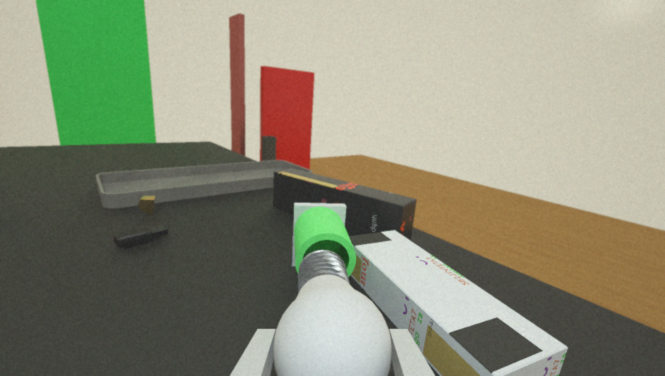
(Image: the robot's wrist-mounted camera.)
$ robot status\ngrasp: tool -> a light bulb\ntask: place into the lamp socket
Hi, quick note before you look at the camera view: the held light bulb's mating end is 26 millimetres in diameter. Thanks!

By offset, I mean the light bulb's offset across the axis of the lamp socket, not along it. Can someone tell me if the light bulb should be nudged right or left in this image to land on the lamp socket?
It should be nudged right.

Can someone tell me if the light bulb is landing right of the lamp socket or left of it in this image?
It's landing left of it.

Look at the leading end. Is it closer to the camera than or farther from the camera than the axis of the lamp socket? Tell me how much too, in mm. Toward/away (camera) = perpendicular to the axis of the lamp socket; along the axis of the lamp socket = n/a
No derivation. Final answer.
0 mm

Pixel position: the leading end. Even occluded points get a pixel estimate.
[321, 270]

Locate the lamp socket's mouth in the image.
[325, 261]

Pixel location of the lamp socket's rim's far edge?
[329, 281]

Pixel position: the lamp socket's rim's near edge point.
[321, 240]

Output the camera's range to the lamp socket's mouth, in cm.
18.1 cm

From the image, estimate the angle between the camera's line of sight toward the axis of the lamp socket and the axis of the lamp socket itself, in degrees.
30

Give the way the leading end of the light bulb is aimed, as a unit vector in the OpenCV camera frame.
[-0.11, -0.27, 0.96]

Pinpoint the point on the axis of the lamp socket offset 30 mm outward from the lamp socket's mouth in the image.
[332, 293]

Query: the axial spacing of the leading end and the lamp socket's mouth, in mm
8

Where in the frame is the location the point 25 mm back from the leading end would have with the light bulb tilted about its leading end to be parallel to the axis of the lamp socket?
[326, 298]

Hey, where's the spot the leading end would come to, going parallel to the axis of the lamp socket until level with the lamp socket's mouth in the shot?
[320, 262]

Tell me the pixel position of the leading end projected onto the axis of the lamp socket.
[327, 268]
